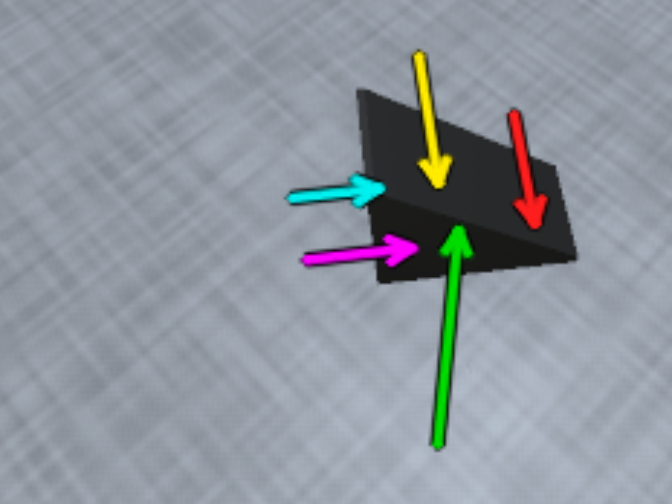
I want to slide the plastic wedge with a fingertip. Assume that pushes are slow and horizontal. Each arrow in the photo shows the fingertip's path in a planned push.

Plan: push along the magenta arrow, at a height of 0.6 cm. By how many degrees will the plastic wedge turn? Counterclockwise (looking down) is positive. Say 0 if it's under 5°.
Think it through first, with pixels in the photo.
The push goes from (306, 260) to (412, 248).
In the photo, it goes mostly right.
The center of mass is at (442, 198). Projected to the push's height, it's at (441, 217).
The push's line passes below the center of mass.
Pushing right, below the center of mass, turns it counterclockwise.
Answer: 19
